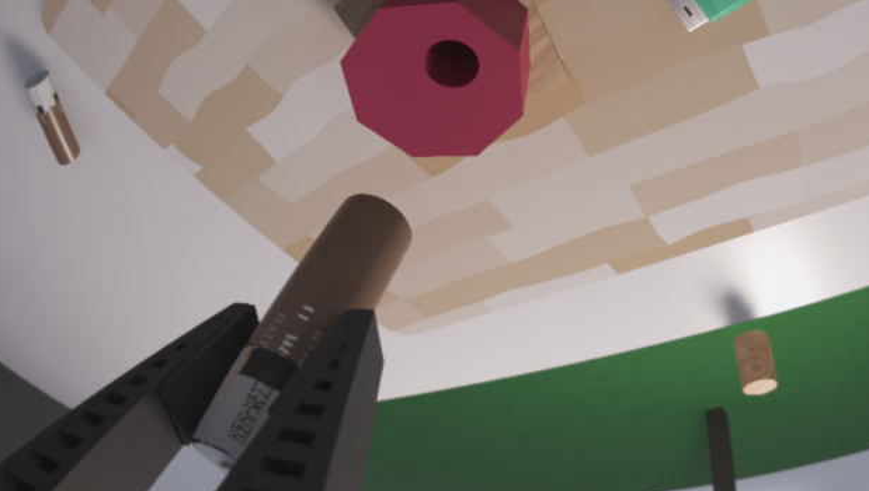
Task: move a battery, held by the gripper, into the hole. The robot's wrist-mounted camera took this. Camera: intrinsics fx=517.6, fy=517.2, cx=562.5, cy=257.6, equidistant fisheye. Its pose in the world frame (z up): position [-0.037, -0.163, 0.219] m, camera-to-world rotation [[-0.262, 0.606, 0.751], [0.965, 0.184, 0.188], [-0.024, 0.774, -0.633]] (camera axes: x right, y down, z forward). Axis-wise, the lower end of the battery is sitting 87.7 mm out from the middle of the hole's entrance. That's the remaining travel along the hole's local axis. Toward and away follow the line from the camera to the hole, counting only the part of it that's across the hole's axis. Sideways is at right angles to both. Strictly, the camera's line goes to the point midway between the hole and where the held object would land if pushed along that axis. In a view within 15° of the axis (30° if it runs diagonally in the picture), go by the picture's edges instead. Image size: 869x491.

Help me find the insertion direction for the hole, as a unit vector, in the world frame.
[0.00, 0.00, -1.00]

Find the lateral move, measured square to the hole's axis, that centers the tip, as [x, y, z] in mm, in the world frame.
[2.6, 4.1, 0.0]

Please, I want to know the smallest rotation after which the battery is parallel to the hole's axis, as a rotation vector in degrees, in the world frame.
[-10, 4, 0]

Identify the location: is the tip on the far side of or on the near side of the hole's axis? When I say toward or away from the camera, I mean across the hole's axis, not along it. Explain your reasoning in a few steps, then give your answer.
Tip at (375, 225), hole at (451, 64)
Gap along the axis ≈ 87.7 mm
Pushed straight in, it lands at (441, 56)
Its miss has a component of 3.7 px to the near side
Scale that way ≈ 2.22 px/mm
Offset = 3.7 / 2.22 = 1.7 mm
So: Near side

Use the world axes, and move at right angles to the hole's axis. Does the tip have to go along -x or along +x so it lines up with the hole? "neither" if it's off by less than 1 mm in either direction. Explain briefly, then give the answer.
Move right ≈ 4.6 mm, along [0.21, 0.98, 0.00]
Move to the far side ≈ 1.6 mm, along [0.98, -0.21, 0.00]
x: 4.6 × 0.21 + 1.6 × 0.98 = 2.5 mm
So: +x

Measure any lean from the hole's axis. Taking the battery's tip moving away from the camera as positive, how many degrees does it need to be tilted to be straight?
-2°

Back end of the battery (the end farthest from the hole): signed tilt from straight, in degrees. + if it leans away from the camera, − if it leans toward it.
-2°

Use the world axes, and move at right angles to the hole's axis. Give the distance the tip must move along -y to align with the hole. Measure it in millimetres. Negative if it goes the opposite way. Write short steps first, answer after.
Move right ≈ 4.6 mm, along [0.21, 0.98, 0.00]
Move to the far side ≈ 1.6 mm, along [0.98, -0.21, 0.00]
y: 4.6 × 0.98 + 1.6 × -0.21 = 4.2 mm
So: -4.2

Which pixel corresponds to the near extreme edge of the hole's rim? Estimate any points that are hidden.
(461, 41)

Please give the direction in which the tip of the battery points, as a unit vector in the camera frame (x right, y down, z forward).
[0.17, -0.68, 0.71]

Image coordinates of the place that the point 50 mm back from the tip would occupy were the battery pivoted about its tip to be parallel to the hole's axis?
(322, 406)
